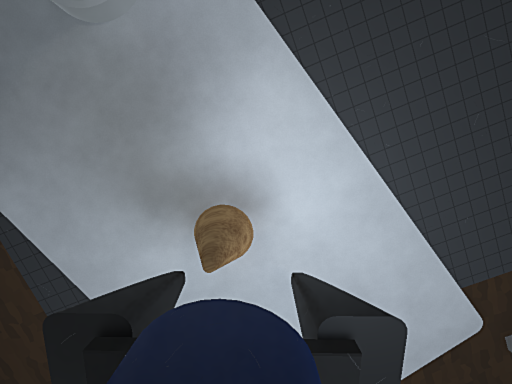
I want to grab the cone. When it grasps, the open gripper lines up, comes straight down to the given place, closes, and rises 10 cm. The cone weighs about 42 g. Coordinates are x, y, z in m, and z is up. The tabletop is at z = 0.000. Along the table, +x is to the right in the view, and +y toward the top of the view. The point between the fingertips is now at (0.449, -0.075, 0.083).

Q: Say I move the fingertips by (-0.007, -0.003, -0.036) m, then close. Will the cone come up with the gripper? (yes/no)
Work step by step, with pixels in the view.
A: Open fingertips: (192, 255) and (273, 255)
Their height above the table: 0.047 m
Way in: clear.
The fingers overlap it by 0.018 m from their tips.
Width at the pads: 0.022 m
Once gripped, the pads press on it about 20° from head-on.
Weight: about 42 g
Center of mass: (220, 241), 0.000 m horizontally from the middle of where it's gripped
The pads can hold that.
Answer: yes
